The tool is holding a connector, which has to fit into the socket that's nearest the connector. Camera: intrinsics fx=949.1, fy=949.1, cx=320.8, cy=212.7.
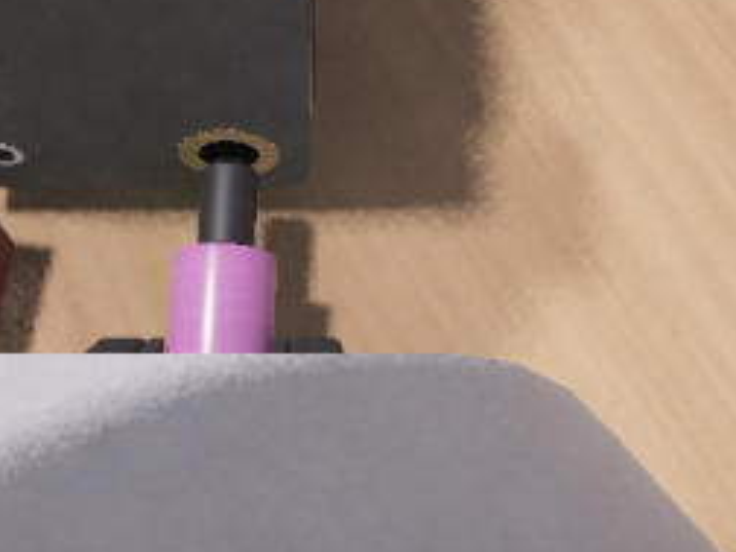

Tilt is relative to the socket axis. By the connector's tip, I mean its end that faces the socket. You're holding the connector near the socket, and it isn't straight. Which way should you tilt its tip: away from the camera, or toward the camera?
away
